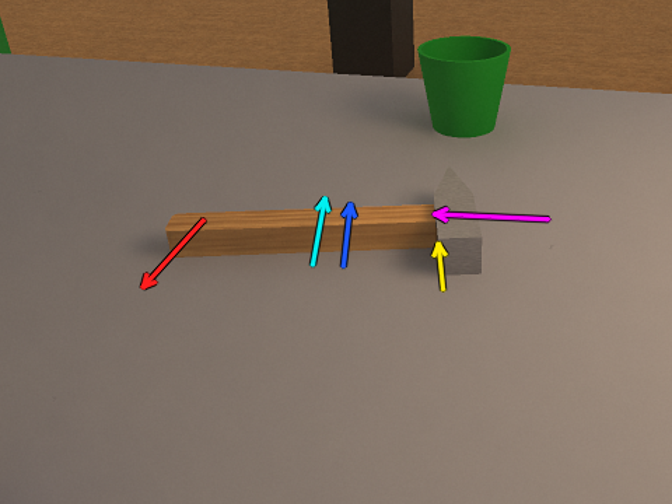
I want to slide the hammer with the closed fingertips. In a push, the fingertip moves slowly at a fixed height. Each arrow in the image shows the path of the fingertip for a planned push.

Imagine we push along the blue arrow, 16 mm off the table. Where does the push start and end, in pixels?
From (343, 266) to (350, 204)

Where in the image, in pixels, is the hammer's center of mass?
(439, 224)

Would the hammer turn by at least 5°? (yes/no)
yes
